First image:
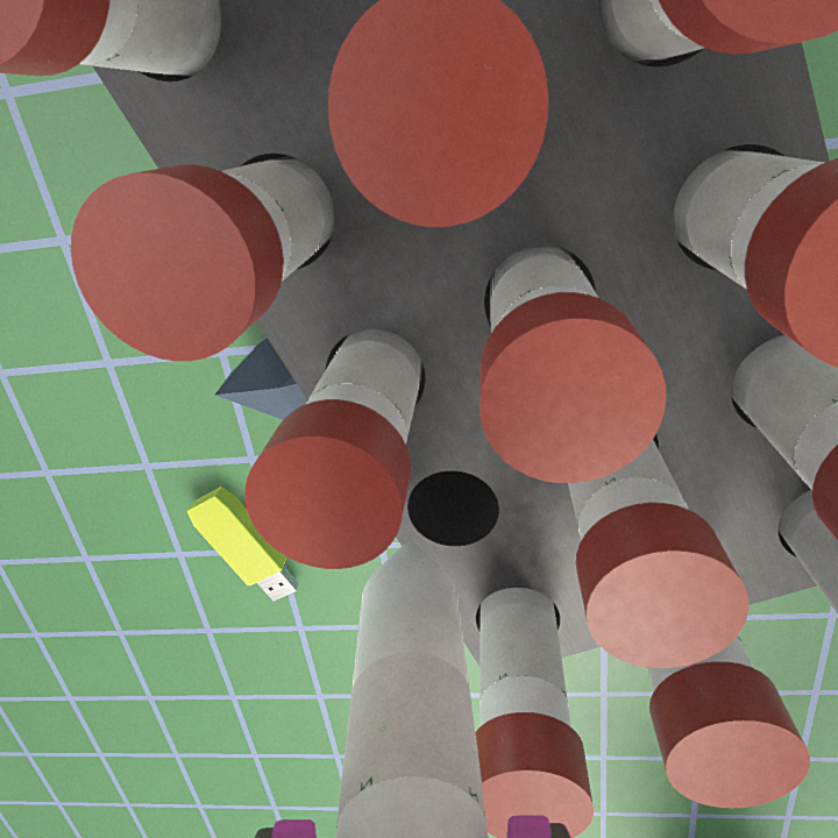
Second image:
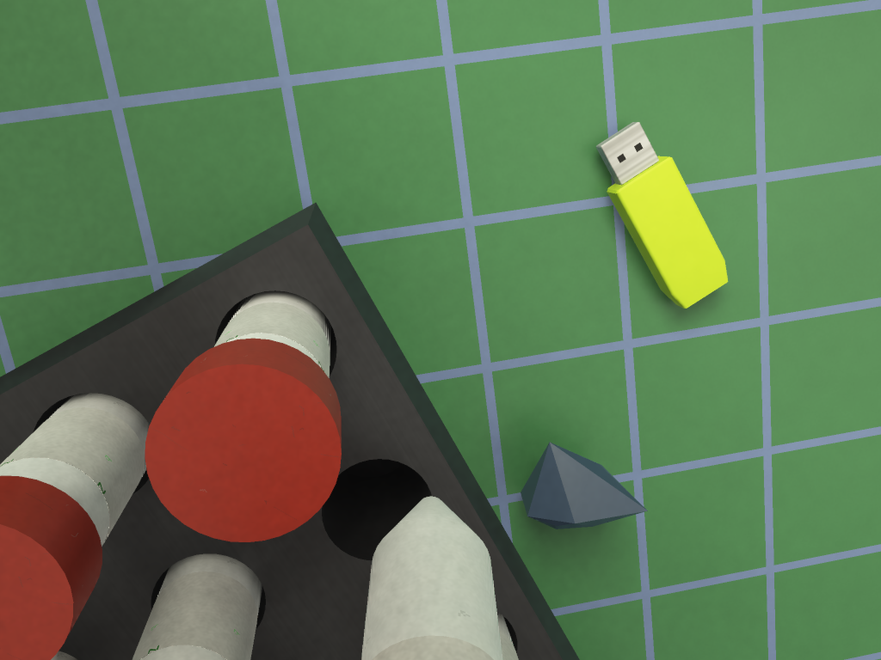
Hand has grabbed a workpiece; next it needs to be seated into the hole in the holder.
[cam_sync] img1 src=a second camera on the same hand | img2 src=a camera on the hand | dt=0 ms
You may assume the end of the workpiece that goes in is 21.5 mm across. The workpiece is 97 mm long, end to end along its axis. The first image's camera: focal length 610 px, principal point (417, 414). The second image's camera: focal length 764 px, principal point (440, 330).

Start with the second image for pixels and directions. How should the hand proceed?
Swing the workpiece's rear end 7.2° right and 5.3° closer to the camera, pivoting on its tip. Move the workpiece 11.0 mm left and 4.2 mm farther from the camera. Then slide it straight in.
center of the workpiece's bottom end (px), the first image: (409, 551)
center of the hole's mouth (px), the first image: (452, 509)
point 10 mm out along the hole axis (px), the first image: (451, 533)
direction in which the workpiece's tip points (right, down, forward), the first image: [-0.02, -0.35, 0.94]
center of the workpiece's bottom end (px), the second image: (431, 507)
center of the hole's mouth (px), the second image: (378, 510)
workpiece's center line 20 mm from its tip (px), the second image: (431, 571)
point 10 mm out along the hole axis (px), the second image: (380, 533)
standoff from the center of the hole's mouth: 11.2 mm
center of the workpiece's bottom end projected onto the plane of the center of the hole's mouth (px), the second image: (425, 483)
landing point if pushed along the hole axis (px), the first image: (414, 525)
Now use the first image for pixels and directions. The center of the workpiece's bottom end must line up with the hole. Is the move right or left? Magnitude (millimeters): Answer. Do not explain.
9.8 mm right
